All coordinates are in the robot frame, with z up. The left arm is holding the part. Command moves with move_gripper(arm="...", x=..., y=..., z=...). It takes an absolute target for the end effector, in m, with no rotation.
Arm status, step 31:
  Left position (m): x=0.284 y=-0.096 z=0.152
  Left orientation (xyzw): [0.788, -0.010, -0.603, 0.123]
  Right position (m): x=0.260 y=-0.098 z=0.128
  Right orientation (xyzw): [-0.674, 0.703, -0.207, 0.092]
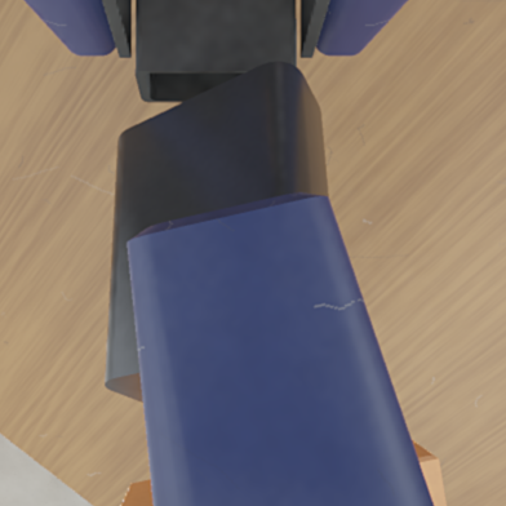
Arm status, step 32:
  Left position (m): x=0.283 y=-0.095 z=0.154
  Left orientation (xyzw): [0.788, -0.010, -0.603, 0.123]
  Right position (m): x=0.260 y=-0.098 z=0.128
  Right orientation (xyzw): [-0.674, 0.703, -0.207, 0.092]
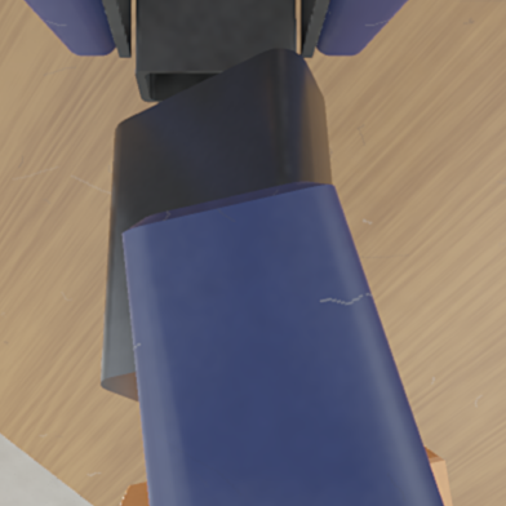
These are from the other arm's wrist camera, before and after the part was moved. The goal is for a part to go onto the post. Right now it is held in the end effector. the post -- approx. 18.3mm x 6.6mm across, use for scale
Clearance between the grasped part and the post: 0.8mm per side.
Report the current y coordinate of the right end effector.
-0.098
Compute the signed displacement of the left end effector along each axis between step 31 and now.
x=-0.001 y=0.001 z=0.002
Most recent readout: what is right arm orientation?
[-0.674, 0.703, -0.207, 0.092]
